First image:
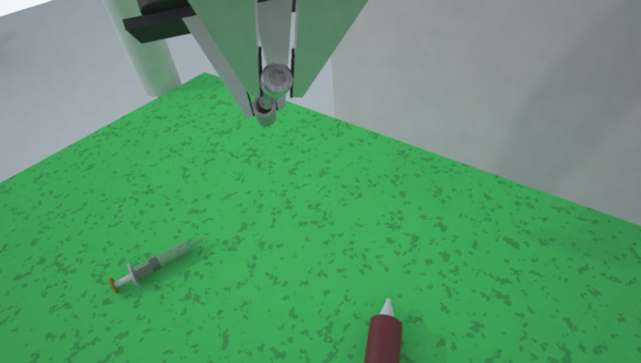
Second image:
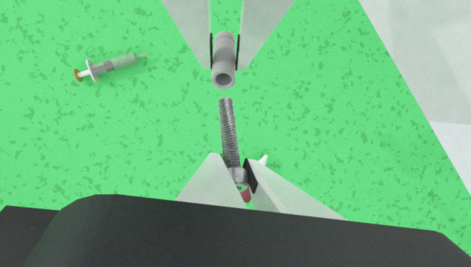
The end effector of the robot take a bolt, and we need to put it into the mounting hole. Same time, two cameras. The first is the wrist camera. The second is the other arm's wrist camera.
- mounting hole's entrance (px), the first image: (264, 105)
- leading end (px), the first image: (266, 101)
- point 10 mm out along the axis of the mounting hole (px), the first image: (263, 101)
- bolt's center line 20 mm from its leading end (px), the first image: (270, 93)
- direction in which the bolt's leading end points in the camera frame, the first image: [-0.23, -0.04, 0.97]
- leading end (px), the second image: (225, 101)
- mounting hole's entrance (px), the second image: (223, 80)
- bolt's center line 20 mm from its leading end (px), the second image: (228, 133)
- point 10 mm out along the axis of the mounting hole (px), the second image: (223, 93)
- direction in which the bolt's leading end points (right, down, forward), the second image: [-0.10, -0.85, 0.52]
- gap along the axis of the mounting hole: 13.7 mm
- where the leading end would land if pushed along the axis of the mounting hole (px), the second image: (225, 82)
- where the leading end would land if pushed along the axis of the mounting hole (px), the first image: (267, 107)
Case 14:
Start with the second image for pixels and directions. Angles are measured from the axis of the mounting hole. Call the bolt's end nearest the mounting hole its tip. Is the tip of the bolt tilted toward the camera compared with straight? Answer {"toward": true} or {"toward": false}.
{"toward": true}
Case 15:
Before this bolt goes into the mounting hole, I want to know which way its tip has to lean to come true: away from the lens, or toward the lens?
Away from the lens
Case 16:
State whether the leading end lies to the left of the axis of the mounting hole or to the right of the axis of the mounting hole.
right
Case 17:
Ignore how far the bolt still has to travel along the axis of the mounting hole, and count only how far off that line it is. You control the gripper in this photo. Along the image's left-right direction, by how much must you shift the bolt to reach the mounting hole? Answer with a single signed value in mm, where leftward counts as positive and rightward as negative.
+1.3 mm
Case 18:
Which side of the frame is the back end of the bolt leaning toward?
Right
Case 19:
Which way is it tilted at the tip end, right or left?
left
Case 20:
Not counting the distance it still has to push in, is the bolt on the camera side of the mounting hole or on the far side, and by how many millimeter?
On the far side, 1.5 mm.
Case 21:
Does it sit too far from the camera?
Yes.
